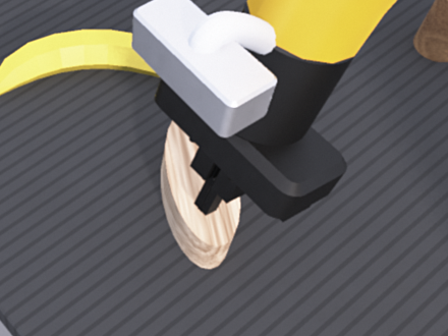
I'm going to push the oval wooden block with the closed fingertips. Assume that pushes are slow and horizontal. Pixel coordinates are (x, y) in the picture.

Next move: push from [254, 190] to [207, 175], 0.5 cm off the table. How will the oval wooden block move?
It slides, and turns counterclockwise by about 20° (seen from above).

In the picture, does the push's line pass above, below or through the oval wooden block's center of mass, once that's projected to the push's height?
Above it

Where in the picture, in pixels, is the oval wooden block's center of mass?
[198, 186]

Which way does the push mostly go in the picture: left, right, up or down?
left
